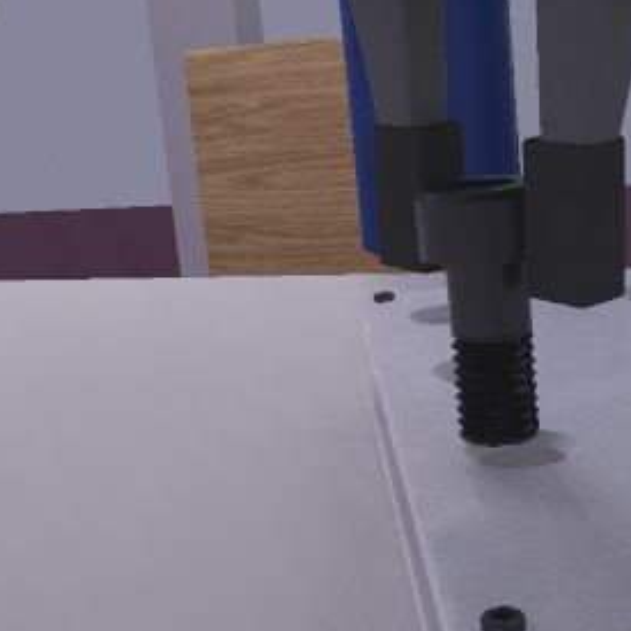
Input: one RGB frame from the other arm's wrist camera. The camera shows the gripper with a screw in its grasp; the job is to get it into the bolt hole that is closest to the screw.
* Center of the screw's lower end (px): (499, 434)
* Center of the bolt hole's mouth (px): (521, 447)
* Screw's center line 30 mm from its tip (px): (483, 232)
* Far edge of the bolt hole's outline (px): (519, 433)
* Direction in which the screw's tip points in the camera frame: [0.11, 0.97, 0.21]
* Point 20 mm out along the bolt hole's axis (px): (511, 316)
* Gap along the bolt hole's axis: 3 mm
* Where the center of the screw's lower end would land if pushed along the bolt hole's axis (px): (501, 455)
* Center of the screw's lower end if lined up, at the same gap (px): (519, 426)
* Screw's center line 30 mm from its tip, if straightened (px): (483, 232)
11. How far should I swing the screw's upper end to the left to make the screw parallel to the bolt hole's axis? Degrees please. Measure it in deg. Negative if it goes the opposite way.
0
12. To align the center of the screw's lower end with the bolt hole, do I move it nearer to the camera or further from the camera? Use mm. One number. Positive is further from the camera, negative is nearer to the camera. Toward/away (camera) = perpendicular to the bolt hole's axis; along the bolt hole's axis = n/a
3
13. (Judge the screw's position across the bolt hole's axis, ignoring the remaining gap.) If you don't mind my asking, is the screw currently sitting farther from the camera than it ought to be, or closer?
closer
